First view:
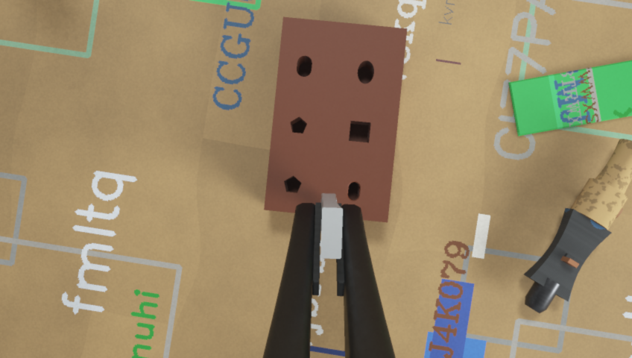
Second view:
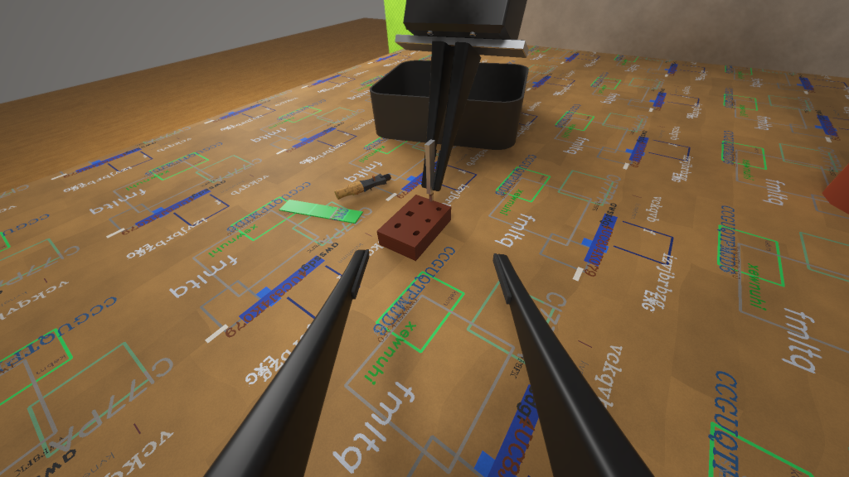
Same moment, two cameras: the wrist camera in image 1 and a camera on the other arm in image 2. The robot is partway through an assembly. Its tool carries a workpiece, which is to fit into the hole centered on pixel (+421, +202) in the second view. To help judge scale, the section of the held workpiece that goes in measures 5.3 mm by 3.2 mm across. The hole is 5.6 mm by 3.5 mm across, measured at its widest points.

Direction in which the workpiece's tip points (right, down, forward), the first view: [0.01, -0.04, 1.00]
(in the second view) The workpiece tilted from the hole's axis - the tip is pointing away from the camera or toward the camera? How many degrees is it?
Toward, 2.2 degrees
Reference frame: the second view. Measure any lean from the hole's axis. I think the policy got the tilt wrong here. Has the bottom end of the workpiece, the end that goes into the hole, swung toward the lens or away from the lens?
toward
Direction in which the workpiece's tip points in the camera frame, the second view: [0.04, 0.75, 0.66]
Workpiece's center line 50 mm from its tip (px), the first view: (331, 229)
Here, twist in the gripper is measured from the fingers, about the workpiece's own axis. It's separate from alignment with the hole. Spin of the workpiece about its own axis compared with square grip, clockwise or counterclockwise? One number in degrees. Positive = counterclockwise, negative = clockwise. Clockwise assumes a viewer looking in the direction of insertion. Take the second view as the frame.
0.0
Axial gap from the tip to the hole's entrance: 1.8 mm
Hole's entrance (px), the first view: (353, 191)
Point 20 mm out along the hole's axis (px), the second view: (419, 184)
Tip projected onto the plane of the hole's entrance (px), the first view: (327, 208)
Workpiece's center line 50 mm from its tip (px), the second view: (429, 148)
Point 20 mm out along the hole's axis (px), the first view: (357, 193)
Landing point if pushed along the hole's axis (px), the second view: (431, 201)
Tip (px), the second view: (431, 200)
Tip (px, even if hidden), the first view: (327, 208)
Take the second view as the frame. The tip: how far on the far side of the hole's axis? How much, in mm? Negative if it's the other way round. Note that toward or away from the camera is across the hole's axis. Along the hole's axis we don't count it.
0.9
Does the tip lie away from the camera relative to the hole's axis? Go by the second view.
Yes
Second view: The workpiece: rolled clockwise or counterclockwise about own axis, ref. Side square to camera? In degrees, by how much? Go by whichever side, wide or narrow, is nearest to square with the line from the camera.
Unclear from this view: probably between 66.0 degrees clockwise and 1.0 degrees counterclockwise. I'd look again from closer, or from another side.
